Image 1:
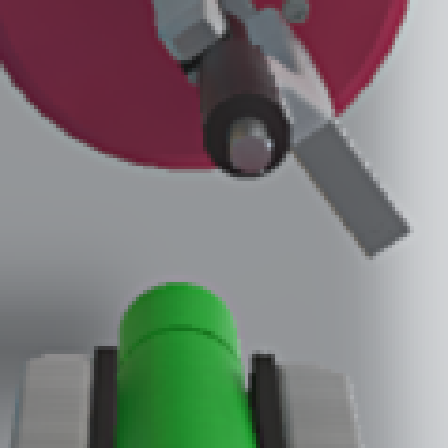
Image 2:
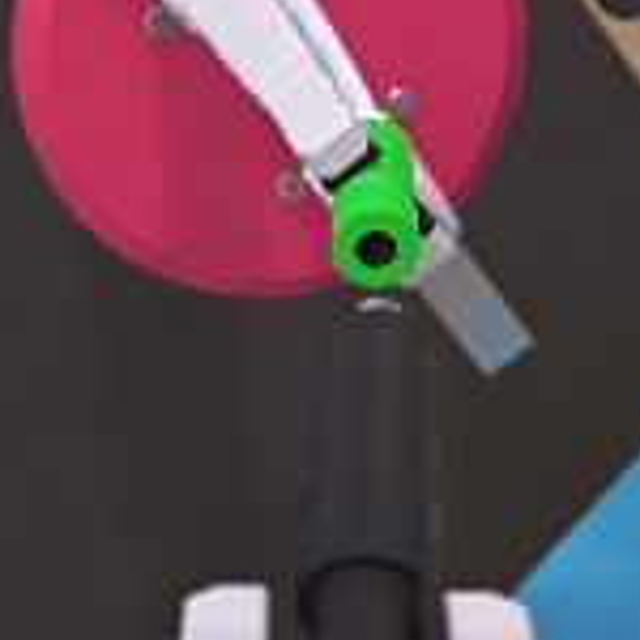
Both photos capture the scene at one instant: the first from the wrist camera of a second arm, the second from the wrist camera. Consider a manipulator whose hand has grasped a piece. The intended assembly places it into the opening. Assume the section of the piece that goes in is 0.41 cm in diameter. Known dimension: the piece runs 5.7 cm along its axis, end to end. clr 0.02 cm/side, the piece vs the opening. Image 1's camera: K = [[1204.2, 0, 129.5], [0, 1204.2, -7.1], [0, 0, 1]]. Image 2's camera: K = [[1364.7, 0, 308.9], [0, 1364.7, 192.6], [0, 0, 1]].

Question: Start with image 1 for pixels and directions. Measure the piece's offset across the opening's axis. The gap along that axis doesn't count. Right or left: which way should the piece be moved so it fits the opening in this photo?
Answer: left
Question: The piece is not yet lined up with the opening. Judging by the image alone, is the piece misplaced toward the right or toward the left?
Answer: Toward the right
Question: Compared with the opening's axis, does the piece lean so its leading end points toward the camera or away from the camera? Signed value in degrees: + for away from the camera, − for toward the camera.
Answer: -2
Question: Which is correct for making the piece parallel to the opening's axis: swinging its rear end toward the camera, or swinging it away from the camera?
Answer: toward
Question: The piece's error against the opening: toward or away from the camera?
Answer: Toward
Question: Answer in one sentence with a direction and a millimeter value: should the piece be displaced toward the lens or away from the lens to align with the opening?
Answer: It should be displaced 3.6 mm away from the lens.
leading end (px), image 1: [251, 154]
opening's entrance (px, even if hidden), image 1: [177, 336]
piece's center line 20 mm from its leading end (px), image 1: [239, 100]
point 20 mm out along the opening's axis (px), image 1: [171, 232]
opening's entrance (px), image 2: [376, 249]
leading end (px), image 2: [378, 317]
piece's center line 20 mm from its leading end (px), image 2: [372, 470]
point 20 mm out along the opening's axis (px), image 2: [379, 358]
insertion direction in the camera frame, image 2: [0.03, -0.46, 0.89]
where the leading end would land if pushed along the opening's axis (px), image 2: [374, 168]
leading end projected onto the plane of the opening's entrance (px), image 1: [283, 278]
